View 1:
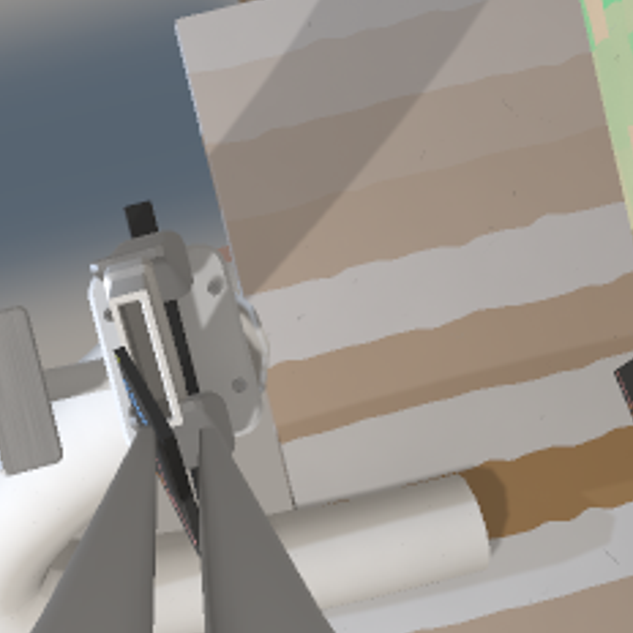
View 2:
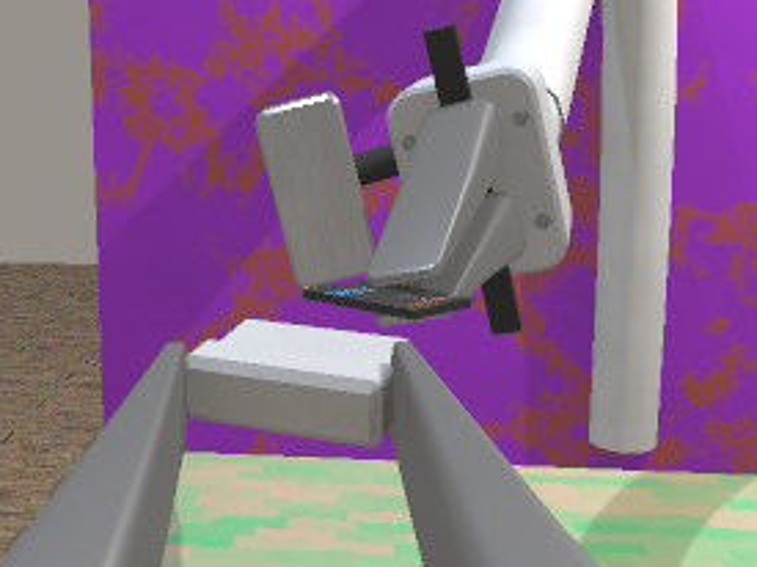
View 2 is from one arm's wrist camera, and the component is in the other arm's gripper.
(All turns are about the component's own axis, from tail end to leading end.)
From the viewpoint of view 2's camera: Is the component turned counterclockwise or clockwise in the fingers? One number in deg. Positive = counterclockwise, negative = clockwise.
-15.3

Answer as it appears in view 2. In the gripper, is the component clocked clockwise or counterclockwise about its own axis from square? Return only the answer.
clockwise

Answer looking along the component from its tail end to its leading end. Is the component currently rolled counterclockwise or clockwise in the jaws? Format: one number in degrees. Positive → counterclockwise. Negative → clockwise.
15.3

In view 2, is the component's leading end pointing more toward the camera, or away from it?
toward

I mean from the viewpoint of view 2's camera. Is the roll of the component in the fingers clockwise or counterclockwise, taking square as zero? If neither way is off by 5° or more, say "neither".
clockwise
